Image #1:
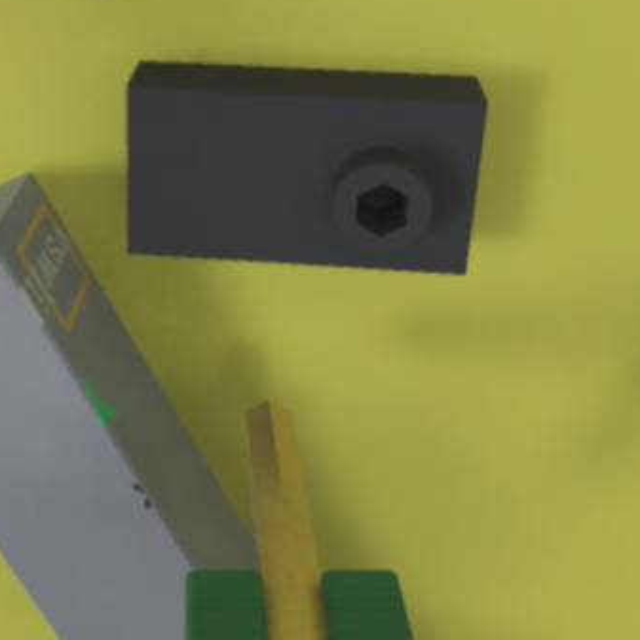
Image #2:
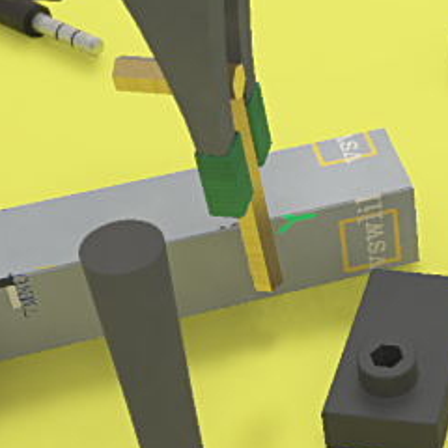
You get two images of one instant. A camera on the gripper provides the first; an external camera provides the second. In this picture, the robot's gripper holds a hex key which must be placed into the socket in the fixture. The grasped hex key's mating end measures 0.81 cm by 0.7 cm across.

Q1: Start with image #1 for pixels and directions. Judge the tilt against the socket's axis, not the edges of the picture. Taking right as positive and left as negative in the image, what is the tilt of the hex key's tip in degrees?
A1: -6.8°
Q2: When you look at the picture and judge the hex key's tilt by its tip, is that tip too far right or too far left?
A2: The tip is too far left.
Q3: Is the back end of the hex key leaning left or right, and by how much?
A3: Right, 6.8°
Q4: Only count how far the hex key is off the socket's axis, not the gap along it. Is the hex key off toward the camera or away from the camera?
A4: away from the camera
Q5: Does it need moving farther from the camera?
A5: No.
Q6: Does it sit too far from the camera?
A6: Yes.
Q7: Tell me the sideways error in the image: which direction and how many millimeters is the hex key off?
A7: Left, 16.9 mm
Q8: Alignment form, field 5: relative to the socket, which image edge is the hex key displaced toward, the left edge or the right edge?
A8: Left edge
